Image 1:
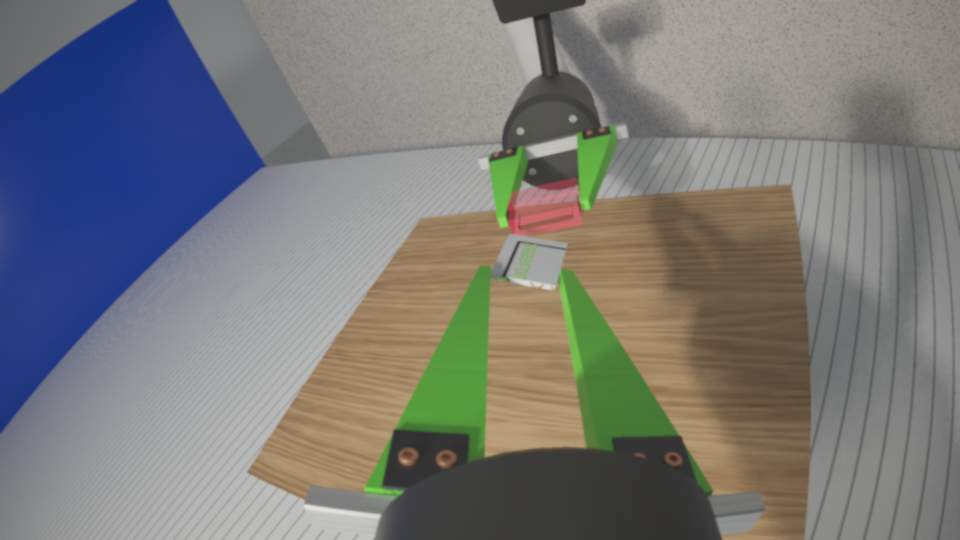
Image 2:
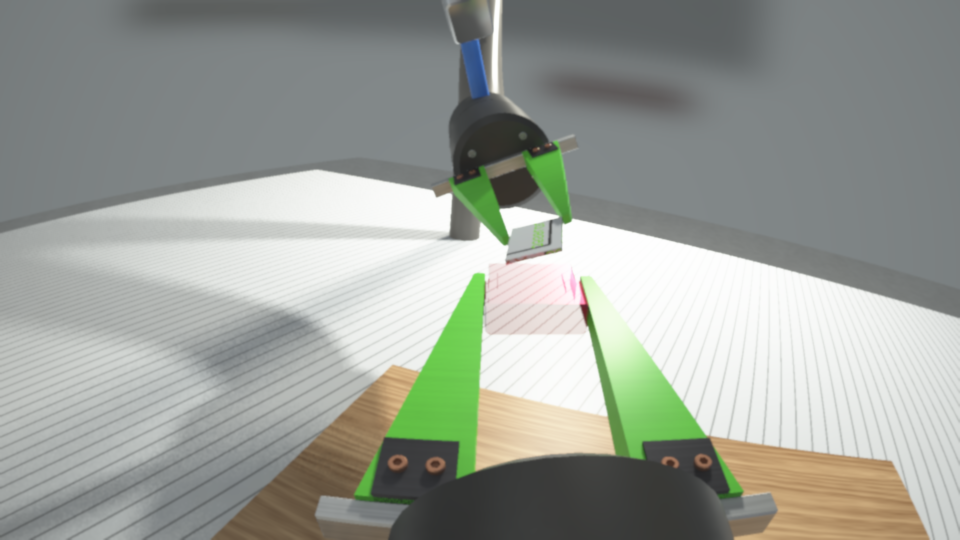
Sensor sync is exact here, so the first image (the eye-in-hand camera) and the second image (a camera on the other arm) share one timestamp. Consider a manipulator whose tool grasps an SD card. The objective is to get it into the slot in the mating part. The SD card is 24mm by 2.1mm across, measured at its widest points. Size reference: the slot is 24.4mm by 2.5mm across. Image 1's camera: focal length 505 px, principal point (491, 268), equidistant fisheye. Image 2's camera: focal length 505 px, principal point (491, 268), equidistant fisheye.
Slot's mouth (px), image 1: (545, 222)
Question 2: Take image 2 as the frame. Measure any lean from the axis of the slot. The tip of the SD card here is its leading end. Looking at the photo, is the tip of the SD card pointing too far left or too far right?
It's pointing too far left.
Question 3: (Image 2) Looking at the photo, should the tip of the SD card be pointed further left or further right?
It should be pointed further right.
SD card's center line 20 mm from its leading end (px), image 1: (528, 265)
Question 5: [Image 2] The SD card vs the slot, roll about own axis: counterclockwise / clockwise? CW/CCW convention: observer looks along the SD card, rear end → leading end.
Clockwise
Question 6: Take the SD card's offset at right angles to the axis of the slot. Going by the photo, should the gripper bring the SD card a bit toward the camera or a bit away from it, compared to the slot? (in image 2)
A bit toward the camera, 0.9 mm.
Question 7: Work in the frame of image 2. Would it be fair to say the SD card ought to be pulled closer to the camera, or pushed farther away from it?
pulled
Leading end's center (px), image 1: (538, 240)
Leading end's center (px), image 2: (533, 256)
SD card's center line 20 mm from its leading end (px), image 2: (535, 235)
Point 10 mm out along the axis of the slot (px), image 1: (544, 232)
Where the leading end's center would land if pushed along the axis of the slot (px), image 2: (536, 274)
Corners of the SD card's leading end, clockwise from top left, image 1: (509, 233), (567, 243), (566, 247), (509, 238)
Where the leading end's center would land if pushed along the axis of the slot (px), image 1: (539, 224)
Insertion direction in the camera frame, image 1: [0.11, -0.50, 0.86]
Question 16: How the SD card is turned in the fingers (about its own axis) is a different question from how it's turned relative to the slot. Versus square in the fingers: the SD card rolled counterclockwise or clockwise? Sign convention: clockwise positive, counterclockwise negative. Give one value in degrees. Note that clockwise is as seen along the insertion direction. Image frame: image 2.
0
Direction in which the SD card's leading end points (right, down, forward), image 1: [0.25, -0.51, 0.82]
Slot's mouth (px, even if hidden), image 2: (529, 274)
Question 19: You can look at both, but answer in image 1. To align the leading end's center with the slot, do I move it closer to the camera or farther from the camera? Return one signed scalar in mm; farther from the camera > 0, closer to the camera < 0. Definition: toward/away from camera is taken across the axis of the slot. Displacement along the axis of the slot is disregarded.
-1.2
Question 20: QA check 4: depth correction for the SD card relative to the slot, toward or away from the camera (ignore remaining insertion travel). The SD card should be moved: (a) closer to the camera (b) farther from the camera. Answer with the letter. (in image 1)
a
